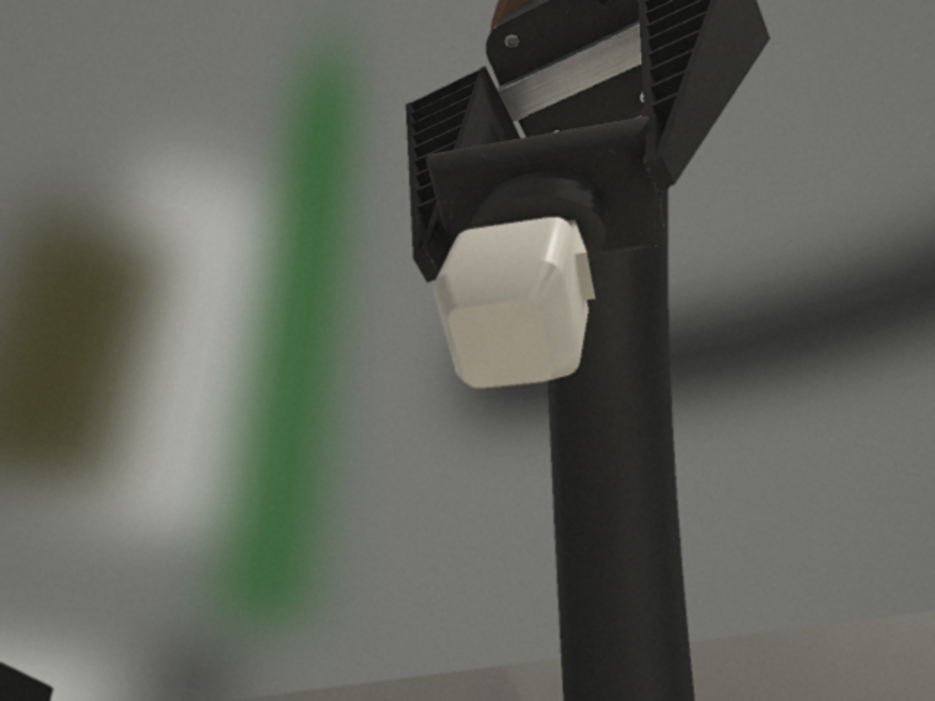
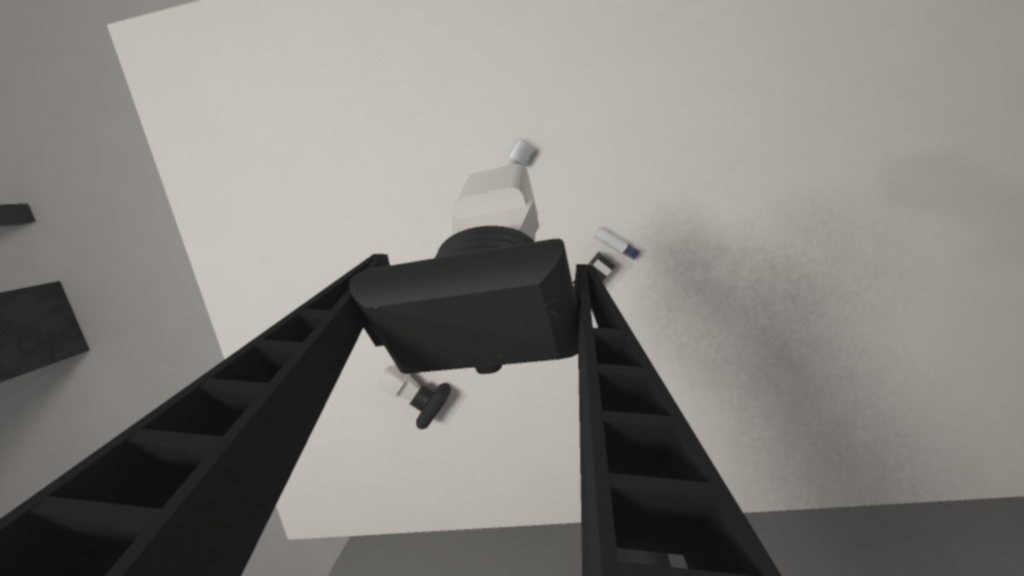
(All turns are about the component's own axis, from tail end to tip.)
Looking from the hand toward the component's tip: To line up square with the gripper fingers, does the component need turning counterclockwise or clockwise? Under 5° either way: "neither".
Clockwise
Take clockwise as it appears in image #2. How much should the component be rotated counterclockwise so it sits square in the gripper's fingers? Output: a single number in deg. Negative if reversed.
-13.9
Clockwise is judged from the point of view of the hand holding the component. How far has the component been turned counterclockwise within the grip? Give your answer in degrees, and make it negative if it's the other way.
+13.9
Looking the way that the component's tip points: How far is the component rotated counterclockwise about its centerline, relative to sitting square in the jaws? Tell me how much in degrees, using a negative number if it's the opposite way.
+13.9
